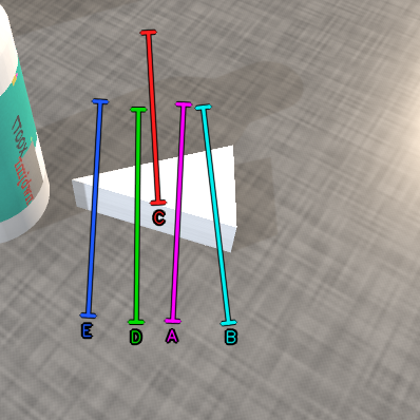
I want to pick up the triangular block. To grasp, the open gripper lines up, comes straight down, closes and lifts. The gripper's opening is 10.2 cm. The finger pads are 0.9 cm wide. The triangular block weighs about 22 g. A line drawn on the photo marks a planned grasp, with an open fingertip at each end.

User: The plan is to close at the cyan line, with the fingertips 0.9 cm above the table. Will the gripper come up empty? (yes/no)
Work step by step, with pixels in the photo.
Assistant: Open fingertips: [203, 107] and [228, 322]
Way in: clear.
The fingers overlap it by 1.1 cm from their tips.
Width at the pads: 3.7 cm
Once gripped, the pads press on it about 15° from head-on.
Weight: about 22 g
Center of mass: [178, 196], 1.4 cm horizontally from the middle of where it's gripped
The pads can hold that.
Answer: no
